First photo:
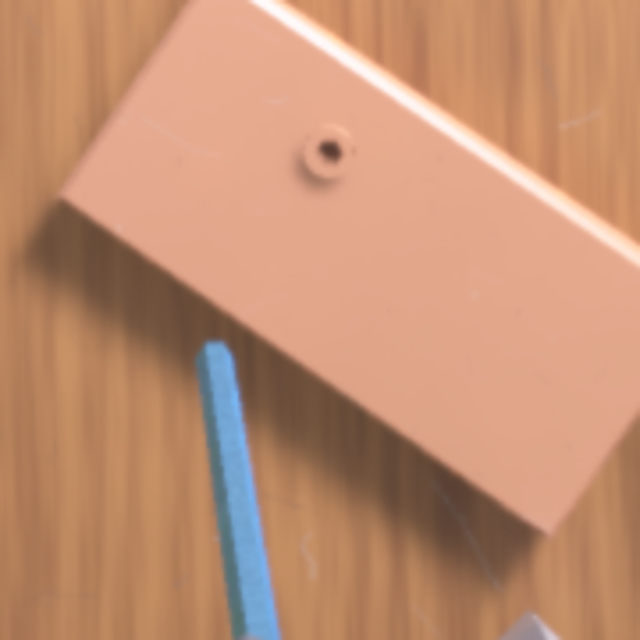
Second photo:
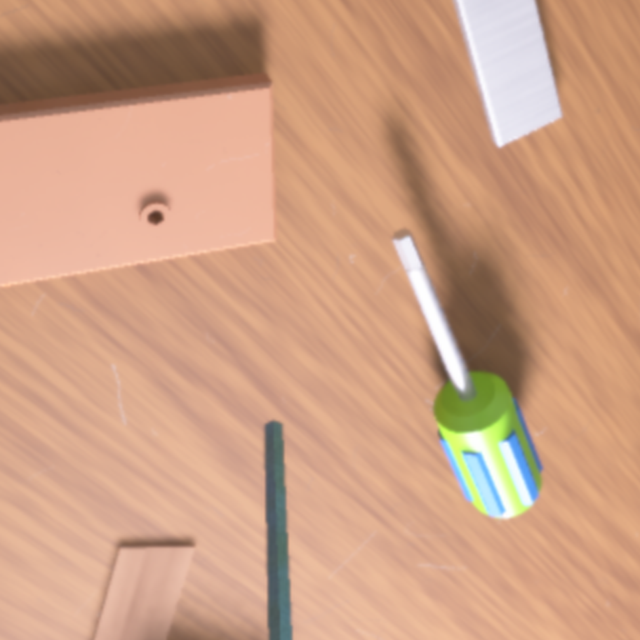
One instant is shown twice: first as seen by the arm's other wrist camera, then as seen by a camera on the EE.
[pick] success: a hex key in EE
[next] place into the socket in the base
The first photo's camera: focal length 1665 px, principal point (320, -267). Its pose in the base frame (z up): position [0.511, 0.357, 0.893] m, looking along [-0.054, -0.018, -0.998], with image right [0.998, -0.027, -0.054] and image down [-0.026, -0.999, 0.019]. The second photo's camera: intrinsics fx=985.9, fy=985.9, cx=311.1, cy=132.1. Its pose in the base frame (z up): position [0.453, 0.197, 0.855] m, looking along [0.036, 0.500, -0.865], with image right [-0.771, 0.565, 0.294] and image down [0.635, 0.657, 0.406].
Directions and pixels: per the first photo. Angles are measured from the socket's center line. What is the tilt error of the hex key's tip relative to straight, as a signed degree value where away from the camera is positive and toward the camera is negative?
-5°
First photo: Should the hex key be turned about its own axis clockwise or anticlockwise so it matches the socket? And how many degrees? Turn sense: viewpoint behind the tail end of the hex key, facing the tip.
Hard to tell from this view: probably between 27° clockwise and 7° anticlockwise. A closer look or another angle would help.
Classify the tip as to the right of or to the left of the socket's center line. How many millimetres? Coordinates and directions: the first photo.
left, 7 mm
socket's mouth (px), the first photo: (329, 152)
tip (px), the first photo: (213, 357)
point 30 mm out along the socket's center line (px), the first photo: (317, 222)
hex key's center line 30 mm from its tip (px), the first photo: (245, 569)
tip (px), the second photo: (273, 427)
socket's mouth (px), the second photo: (155, 217)
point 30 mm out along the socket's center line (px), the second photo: (180, 294)
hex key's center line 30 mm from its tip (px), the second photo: (279, 595)
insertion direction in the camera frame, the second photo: [-0.29, -0.41, 0.87]
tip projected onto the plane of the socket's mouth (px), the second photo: (184, 200)
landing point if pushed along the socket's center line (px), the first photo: (276, 143)
